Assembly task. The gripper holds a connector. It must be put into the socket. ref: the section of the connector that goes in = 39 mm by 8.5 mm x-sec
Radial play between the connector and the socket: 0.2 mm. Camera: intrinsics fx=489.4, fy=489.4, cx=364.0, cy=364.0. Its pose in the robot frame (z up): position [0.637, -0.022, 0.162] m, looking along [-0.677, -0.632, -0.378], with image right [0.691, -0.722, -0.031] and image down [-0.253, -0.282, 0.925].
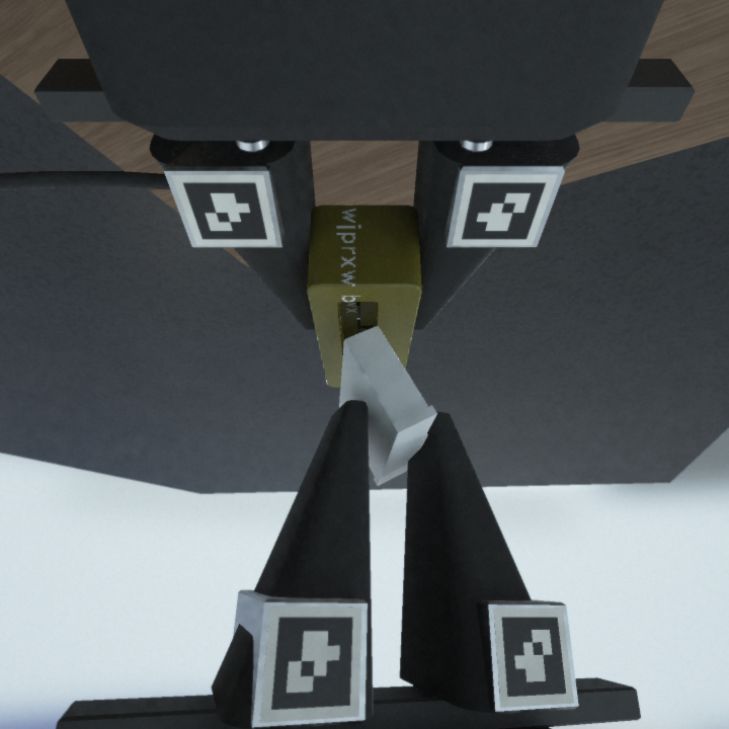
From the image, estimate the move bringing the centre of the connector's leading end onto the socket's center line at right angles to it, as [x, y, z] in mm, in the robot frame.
[2.7, 1.6, 0.0]
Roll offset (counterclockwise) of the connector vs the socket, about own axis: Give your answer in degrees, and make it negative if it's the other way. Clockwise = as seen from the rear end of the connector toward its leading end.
-6
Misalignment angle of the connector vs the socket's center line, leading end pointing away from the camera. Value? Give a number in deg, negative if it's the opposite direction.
5
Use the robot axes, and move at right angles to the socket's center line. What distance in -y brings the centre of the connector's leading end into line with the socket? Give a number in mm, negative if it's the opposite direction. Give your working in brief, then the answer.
Move right ≈ 0.7 mm, along [0.68, -0.73, -0.03]
Move away from the camera ≈ -3.1 mm, along [-0.73, -0.68, -0.01]
y: 0.7 × -0.73 + -3.1 × -0.68 = 1.6 mm
Final answer: -1.6
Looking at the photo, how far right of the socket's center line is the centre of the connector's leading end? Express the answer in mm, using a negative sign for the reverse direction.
-0.7
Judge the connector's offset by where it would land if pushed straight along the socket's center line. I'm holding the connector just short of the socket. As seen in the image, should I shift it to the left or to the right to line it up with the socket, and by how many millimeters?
To the right, 0.7 mm
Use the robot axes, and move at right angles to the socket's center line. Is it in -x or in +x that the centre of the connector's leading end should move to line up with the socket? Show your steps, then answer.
Move right ≈ 0.7 mm, along [0.68, -0.73, -0.03]
Move away from the camera ≈ -3.1 mm, along [-0.73, -0.68, -0.01]
x: 0.7 × 0.68 + -3.1 × -0.73 = 2.7 mm
Final answer: +x
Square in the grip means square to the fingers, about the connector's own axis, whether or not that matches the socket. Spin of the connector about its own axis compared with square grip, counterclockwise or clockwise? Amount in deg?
Counterclockwise, 17°
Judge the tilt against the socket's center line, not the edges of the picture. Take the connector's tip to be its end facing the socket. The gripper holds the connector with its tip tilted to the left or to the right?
The tip is tilted to the left.
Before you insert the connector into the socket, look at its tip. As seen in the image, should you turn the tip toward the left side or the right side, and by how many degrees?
The right side, 28 degrees
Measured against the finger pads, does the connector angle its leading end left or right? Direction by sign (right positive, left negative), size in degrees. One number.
-27
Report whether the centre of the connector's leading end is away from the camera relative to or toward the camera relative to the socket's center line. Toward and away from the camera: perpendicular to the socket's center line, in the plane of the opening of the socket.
Away
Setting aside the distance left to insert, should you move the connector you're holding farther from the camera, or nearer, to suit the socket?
Nearer
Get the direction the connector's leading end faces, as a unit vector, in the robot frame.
[-0.38, 0.32, -0.87]
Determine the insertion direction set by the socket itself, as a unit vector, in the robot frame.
[-0.02, 0.03, -1.00]
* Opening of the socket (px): [358, 340]
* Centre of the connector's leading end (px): [355, 372]
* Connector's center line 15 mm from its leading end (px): [384, 423]
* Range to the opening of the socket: 12.2 cm
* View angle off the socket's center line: 65°
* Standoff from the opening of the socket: 7.4 mm
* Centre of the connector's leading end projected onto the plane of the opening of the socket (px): [356, 345]
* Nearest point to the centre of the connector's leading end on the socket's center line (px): [358, 368]
